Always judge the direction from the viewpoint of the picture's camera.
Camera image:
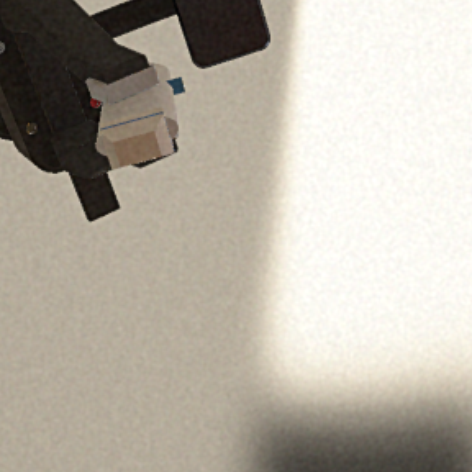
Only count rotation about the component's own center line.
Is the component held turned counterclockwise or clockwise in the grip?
Clockwise
